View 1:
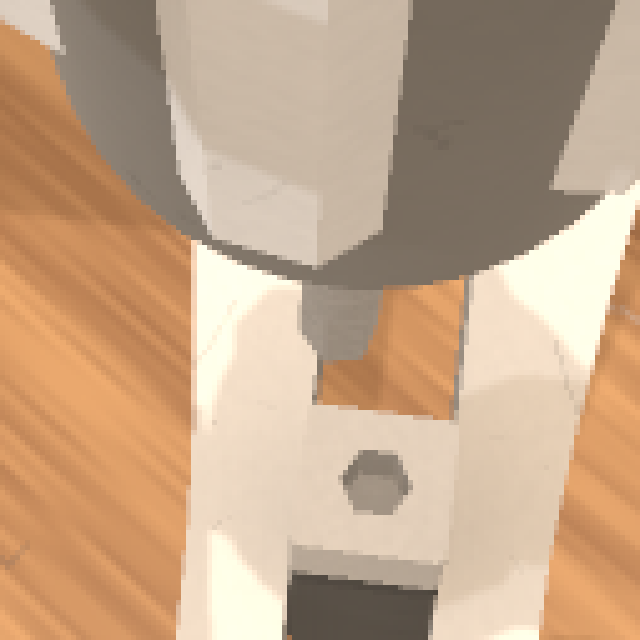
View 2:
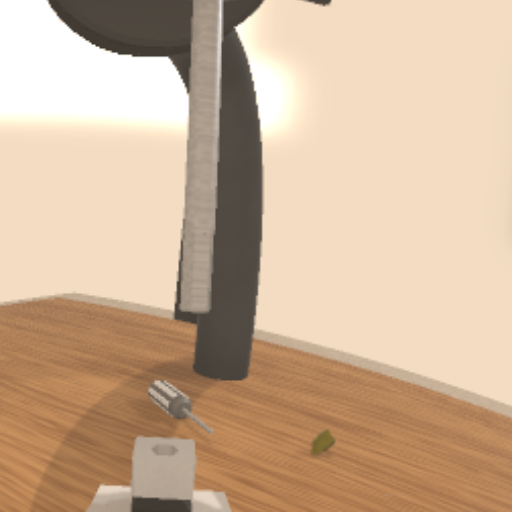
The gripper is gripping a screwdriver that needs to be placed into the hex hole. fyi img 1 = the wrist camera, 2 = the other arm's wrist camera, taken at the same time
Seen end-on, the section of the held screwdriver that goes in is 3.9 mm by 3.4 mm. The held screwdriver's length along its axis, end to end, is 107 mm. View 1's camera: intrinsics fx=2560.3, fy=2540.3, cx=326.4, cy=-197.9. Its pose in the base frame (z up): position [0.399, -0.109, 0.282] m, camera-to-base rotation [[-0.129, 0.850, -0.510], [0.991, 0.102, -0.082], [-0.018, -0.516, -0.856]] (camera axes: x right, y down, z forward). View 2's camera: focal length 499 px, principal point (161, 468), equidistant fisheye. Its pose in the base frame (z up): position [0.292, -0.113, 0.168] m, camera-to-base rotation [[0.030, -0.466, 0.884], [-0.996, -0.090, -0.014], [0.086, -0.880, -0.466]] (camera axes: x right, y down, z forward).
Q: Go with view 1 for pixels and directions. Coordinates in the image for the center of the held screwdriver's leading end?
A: (339, 328)
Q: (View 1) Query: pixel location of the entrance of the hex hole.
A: (376, 482)
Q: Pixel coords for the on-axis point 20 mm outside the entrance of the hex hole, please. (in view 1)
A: (391, 366)
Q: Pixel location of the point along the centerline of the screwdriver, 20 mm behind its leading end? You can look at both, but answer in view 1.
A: (347, 228)
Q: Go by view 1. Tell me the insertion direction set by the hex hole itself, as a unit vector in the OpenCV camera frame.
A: [-0.02, 0.52, 0.85]
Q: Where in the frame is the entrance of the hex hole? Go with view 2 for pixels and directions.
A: (164, 449)
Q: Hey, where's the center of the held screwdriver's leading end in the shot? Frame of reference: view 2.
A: (194, 311)
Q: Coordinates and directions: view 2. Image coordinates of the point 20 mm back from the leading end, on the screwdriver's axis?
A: (202, 159)
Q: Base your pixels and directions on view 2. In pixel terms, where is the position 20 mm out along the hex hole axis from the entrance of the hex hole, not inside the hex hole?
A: (172, 312)
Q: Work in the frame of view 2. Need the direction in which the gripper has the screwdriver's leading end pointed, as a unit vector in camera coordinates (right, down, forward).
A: [-0.04, 0.93, 0.36]
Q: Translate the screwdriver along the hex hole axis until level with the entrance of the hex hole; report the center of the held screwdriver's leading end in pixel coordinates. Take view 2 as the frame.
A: (184, 455)
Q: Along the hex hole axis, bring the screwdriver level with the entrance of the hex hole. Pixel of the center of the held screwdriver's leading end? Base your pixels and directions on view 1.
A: (329, 451)
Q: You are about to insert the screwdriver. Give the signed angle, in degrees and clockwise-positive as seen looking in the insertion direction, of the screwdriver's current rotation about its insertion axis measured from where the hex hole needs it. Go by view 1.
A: -14°
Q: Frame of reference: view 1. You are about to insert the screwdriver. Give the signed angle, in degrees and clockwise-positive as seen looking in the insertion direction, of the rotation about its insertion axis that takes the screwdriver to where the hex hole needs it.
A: +14°
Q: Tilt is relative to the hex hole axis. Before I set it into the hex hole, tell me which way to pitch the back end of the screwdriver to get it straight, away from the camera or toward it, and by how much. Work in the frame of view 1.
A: Away from the camera by 7°
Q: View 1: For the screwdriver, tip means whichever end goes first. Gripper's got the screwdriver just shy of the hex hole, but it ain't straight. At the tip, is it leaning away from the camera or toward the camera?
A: Away
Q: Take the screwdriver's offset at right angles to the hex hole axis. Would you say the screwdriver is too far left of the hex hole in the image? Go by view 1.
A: Yes
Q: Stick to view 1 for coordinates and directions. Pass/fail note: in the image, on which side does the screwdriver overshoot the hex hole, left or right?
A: Left
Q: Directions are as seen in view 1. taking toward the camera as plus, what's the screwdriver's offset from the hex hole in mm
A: -1.5 mm
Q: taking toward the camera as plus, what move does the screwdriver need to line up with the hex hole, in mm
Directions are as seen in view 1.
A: +1.5 mm
